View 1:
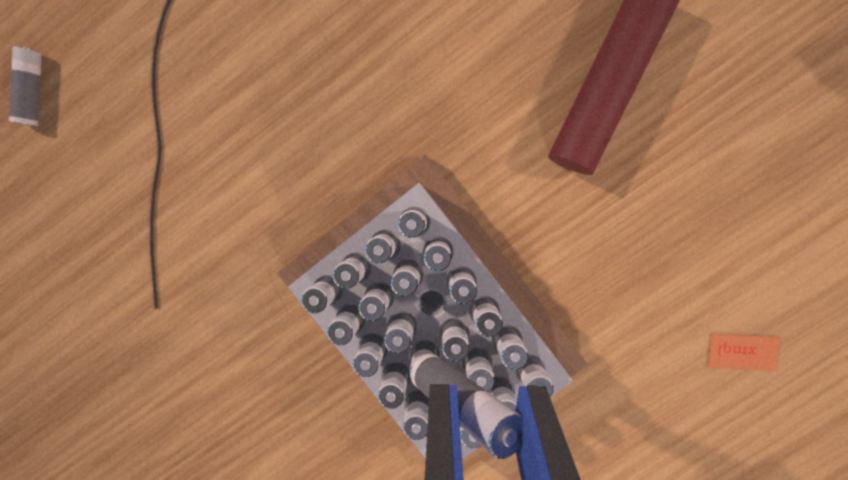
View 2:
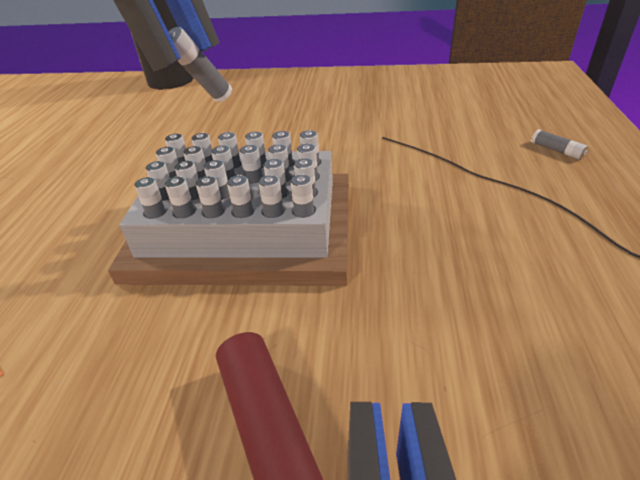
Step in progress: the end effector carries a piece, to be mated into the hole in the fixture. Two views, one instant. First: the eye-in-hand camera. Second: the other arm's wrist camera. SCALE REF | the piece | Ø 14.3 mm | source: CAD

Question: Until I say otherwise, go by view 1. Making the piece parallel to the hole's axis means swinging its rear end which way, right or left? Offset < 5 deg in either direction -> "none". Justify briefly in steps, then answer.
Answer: Leading end at (426, 370)
50 mm back along its center line: (508, 436)
If it were straight, that would be at (419, 444)
The difference has a component of 90.7 px right
At about 3.48 px/mm, that's 90.7 / 3.48 = 26.1 mm
Its rear end leans asin(26.1 / 50) = 31° that way, so its leading end points left
Final answer: Left
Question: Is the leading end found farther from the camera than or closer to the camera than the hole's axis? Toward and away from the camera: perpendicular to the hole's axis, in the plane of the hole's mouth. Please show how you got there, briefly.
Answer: View 1: leading end at (426, 370), hole at (431, 303)
View 2: leading end at (223, 93), hole at (248, 193)
Let g be the gap along the axis, d the offset away from view 1's camera, and s the offset to the right in view 1
s ≈ 0.7 mm
In view 1 it looks 26.8 mm out along the axis: 0.25 g + 0.97 d - 0.01 s = 26.8
In view 2 it looks 67.5 mm out along the axis: 0.83 g + 0.48 d - 0.28 s = 67.5
Solving: g = 77.1 mm, d = 7.8 mm
Final answer: Farther
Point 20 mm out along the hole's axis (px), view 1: (430, 313)
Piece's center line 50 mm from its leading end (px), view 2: (171, 36)
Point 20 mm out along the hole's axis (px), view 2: (244, 170)
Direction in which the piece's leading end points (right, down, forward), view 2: [0.41, 0.39, 0.82]
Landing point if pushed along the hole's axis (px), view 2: (242, 189)
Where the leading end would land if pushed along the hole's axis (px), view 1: (431, 317)
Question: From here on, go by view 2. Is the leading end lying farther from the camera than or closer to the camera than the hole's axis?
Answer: Farther
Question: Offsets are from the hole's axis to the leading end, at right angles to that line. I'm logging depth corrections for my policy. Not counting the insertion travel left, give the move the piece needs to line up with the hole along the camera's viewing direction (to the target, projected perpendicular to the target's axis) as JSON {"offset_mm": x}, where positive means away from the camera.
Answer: {"offset_mm": -6.6}
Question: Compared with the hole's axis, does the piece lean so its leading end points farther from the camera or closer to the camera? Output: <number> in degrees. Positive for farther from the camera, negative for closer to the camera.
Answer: 18
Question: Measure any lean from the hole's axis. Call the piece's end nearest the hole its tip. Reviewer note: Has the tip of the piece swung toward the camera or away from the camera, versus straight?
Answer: The tip has swung 18° away from the camera.
